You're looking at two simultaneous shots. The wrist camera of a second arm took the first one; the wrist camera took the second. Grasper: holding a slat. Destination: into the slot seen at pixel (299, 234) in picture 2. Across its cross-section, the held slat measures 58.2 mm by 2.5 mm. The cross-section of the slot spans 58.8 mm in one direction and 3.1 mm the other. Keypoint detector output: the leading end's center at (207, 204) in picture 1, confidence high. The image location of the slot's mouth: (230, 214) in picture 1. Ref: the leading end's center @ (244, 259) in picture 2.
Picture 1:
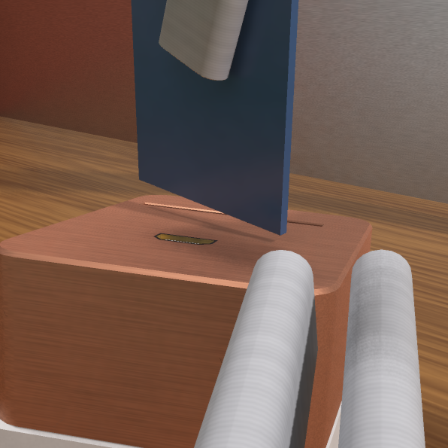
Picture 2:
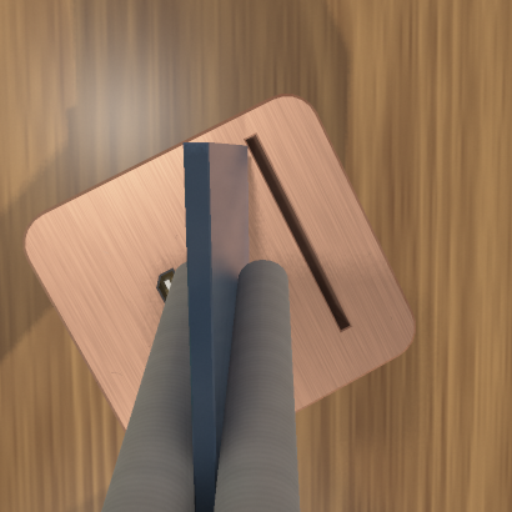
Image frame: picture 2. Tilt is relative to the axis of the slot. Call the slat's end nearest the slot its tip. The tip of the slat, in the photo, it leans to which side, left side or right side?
right

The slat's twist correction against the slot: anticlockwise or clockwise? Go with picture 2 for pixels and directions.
The twist correction is anticlockwise.

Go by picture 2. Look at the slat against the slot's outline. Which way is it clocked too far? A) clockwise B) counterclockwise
A

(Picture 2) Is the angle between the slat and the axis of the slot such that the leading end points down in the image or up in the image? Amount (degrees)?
6° up

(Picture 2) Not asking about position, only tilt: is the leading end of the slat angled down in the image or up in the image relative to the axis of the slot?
Up

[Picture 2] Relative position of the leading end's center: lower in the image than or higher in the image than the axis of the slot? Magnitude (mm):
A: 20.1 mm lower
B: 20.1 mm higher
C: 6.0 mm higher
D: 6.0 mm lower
D

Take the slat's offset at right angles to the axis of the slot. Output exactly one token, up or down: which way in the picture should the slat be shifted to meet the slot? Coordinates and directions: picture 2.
up
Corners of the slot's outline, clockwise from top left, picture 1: (140, 204), (145, 202), (322, 224), (320, 226)
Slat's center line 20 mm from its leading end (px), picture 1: (207, 137)
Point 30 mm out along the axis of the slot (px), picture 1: (236, 118)
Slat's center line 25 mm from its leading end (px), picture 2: (238, 283)
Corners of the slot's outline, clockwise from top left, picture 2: (245, 139), (255, 134), (350, 325), (341, 330)
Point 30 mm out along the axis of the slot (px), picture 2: (328, 242)
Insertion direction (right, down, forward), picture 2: [-0.12, -0.06, 0.99]
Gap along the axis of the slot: 5.6 mm
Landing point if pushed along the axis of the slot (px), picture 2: (242, 257)
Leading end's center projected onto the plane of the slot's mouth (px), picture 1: (206, 223)

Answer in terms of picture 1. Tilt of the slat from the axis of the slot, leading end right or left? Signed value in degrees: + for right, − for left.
2
